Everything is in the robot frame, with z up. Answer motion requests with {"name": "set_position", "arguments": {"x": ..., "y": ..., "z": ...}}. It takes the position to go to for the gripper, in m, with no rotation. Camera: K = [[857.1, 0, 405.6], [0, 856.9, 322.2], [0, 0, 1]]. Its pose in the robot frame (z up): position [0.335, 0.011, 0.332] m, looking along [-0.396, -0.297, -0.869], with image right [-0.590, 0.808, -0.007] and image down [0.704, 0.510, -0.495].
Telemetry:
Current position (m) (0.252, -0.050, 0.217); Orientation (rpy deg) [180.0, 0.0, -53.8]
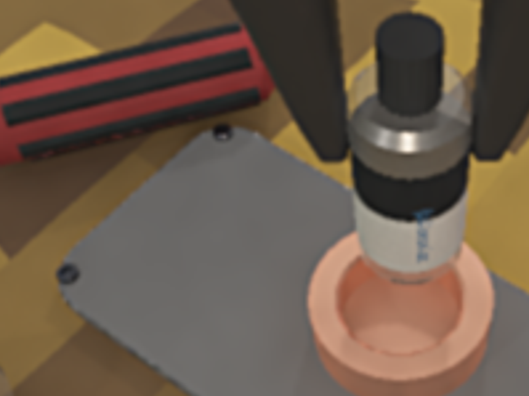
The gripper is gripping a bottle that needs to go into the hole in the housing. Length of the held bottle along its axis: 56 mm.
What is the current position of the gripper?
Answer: (0.252, -0.050, 0.217)

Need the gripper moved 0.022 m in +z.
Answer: {"name": "set_position", "arguments": {"x": 0.252, "y": -0.050, "z": 0.239}}

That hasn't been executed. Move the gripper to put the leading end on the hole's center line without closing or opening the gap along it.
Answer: {"name": "set_position", "arguments": {"x": 0.259, "y": -0.048, "z": 0.217}}

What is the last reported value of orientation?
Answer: [180.0, 0.0, -53.8]
